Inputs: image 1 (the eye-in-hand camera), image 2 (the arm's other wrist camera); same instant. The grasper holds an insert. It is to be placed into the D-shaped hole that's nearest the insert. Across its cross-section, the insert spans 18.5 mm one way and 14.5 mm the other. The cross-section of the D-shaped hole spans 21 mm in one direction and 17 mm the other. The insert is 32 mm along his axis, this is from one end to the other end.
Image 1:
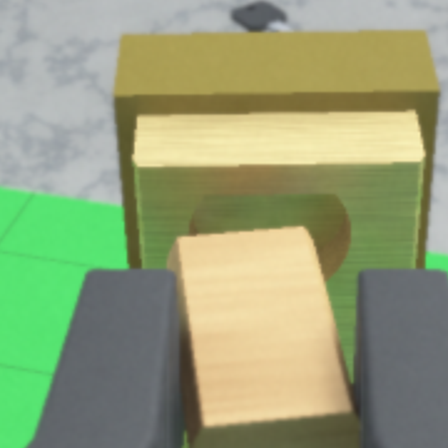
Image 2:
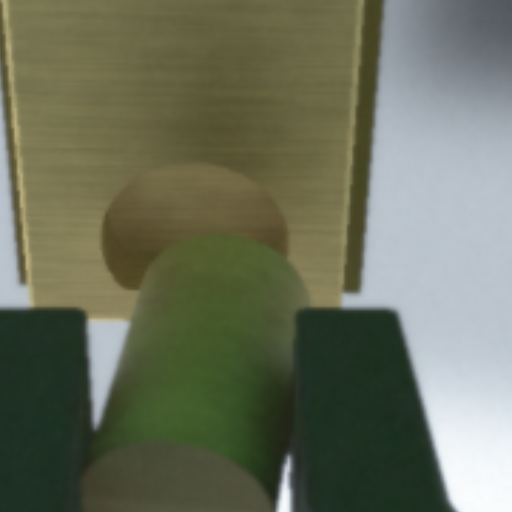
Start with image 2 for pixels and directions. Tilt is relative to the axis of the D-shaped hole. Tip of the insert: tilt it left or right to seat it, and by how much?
Left by 6°
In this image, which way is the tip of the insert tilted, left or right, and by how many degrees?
Right, 6 degrees
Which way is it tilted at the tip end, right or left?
right
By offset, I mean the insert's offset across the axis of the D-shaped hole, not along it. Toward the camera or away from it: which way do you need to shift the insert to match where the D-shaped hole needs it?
Toward
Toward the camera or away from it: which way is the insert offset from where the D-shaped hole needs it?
Away
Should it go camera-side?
Yes.
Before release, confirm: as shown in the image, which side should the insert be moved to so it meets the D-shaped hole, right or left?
Left
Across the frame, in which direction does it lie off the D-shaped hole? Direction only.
right
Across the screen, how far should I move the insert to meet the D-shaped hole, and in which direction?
3.8 mm to the left
